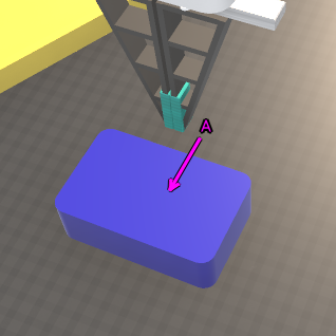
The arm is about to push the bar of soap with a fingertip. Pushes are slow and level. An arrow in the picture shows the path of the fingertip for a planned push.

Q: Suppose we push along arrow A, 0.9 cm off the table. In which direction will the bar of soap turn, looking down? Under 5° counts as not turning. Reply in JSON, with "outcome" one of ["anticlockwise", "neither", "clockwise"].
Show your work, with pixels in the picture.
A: The push goes from (199, 139) to (170, 189).
In the picture, it goes mostly down.
The center of mass is at (155, 206).
The push's line passes through the center of mass.
Pushing down, through the center of mass, slides it with almost no turn.
Answer: {"outcome": "neither"}
